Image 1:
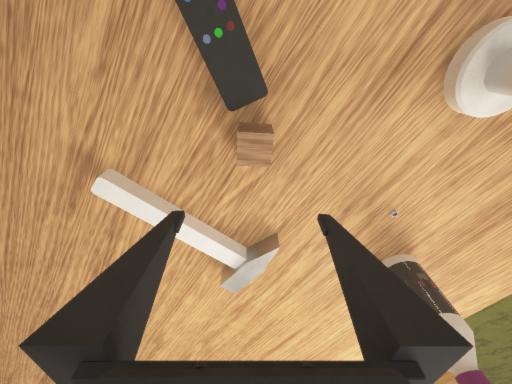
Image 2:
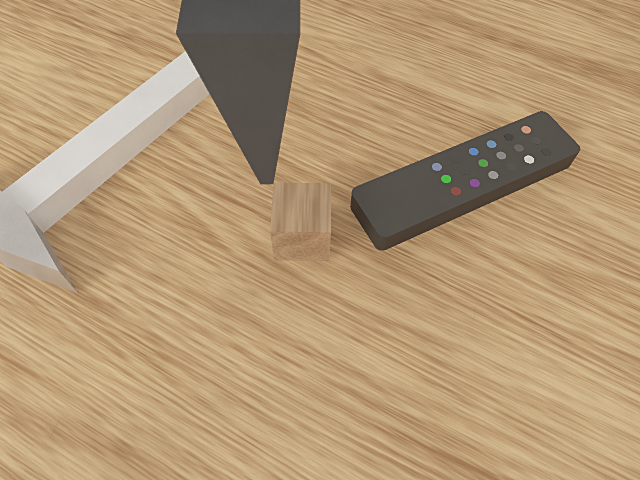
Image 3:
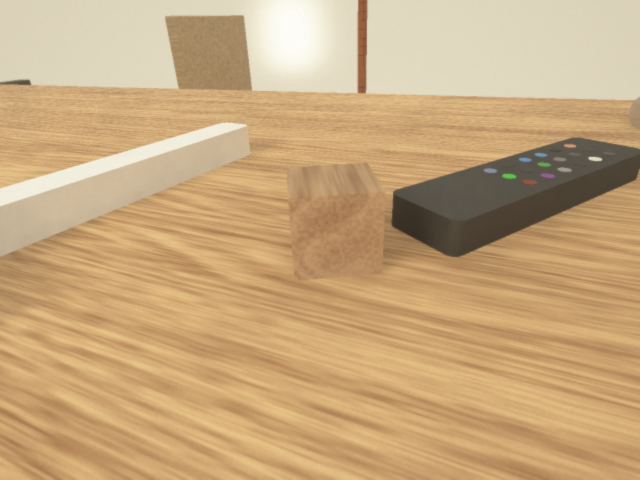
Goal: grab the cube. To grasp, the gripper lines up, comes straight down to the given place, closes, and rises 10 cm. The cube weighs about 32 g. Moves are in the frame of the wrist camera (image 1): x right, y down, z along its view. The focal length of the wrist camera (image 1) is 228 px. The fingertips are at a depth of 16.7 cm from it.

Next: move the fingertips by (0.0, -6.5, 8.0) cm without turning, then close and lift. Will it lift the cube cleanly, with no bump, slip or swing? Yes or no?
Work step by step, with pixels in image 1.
Open fingertips: (208, 145) and (297, 148)
Their height above the table: 3.0 cm
Way in: clear.
The fingers overlap it by 0.8 cm from their tips.
Width at the pads: 3.7 cm
Once gripped, the pads press on it head-on.
Weight: about 32 g
Center of mass: (254, 144), 0.0 cm horizontally from the middle of where it's gripped
The pads can hold that.
Answer: Yes

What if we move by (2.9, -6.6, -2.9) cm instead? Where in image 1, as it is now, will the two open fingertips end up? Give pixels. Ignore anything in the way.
(218, 106) and (377, 113)

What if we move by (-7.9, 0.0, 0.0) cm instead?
(76, 213) and (210, 216)

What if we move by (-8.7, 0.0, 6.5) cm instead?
(119, 207) and (215, 209)

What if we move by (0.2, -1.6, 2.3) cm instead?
(195, 191) and (312, 194)
